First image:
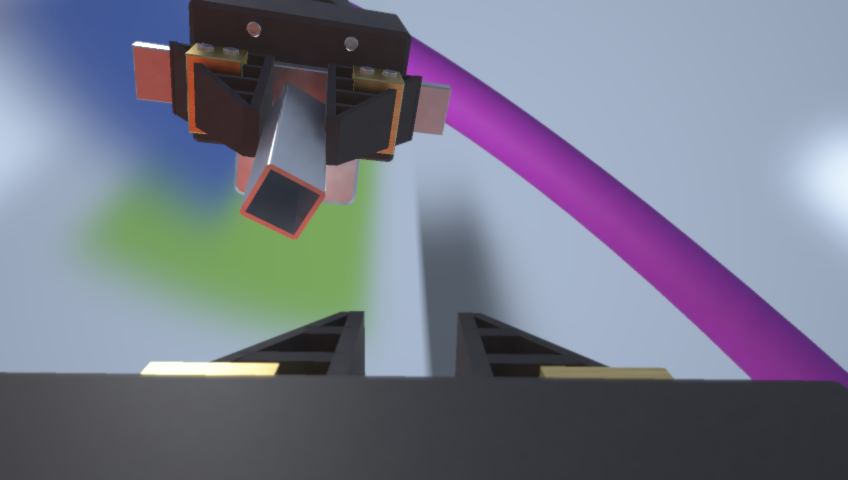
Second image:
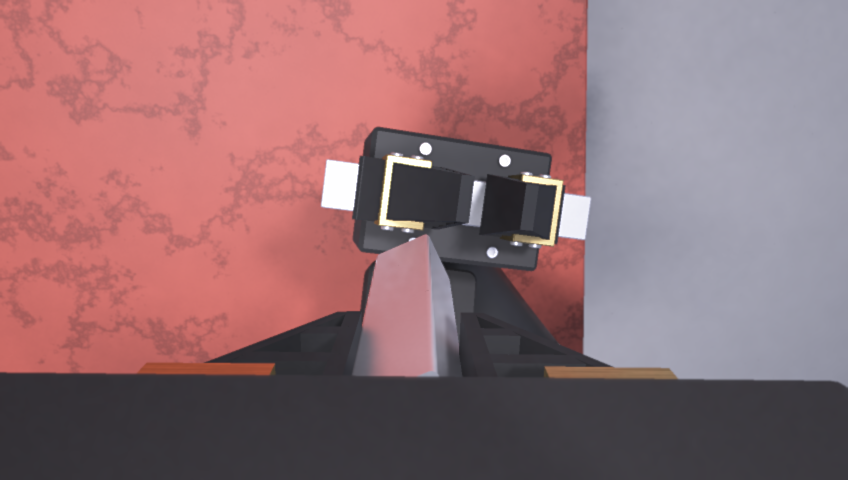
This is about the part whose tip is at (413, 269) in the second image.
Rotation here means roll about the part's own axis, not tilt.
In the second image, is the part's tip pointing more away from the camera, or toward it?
away

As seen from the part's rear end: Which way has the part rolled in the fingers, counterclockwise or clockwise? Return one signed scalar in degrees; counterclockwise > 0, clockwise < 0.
25

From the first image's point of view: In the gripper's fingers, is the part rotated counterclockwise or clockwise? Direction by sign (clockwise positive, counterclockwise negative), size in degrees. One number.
25

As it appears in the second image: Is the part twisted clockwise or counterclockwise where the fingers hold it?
counterclockwise
